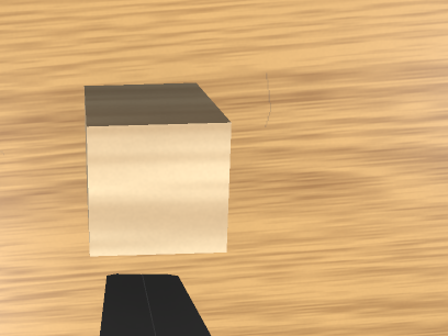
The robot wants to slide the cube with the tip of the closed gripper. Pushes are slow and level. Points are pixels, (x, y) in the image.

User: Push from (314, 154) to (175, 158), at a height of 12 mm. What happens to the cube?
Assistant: It slides along with almost no turn.
